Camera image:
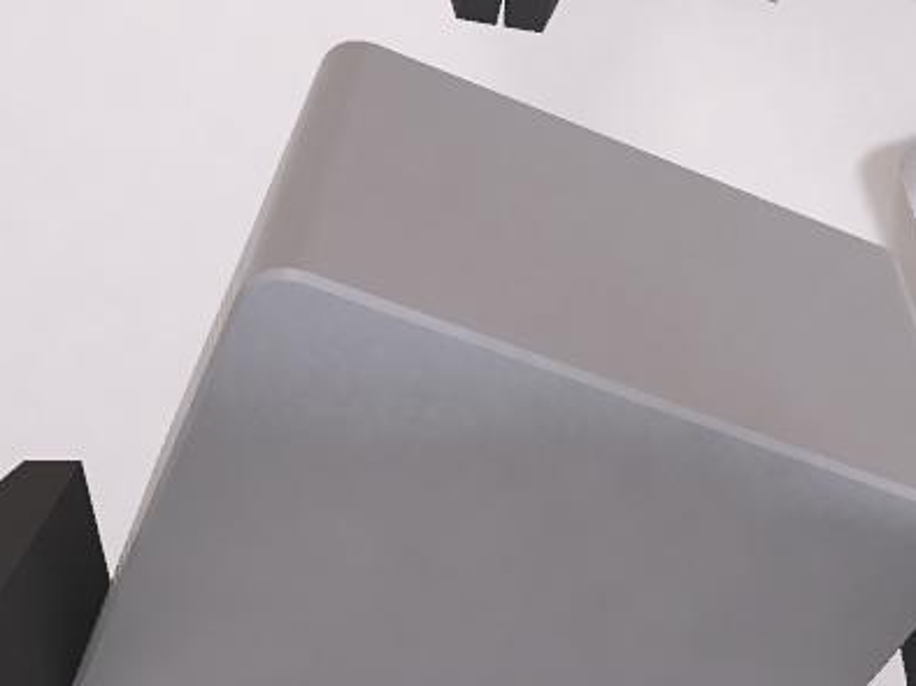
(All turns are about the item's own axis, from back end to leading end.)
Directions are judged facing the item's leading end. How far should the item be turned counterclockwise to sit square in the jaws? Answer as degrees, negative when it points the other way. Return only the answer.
-24.9

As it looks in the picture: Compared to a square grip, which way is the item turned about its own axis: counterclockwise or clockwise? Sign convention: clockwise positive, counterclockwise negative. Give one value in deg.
24.9

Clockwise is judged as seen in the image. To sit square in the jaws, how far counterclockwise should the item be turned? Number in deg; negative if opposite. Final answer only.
24.9

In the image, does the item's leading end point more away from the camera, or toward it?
Away
